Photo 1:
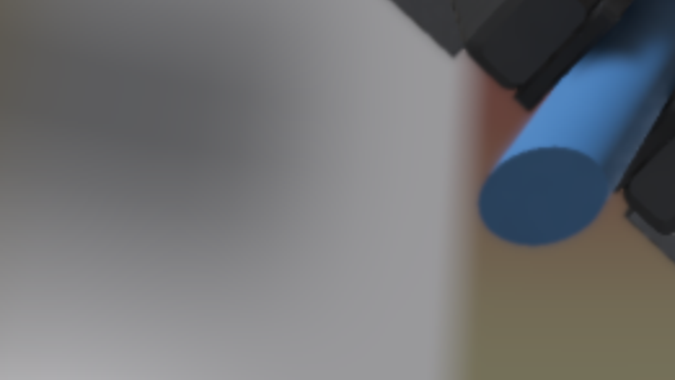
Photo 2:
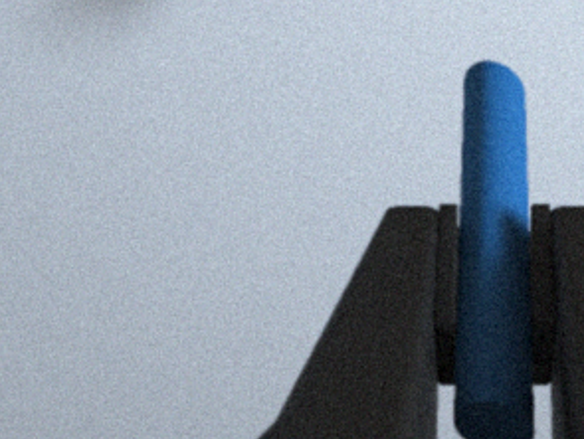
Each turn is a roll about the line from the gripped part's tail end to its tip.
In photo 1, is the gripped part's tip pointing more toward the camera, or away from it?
toward
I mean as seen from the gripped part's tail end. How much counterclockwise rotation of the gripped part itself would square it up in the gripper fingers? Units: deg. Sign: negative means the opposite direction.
-24
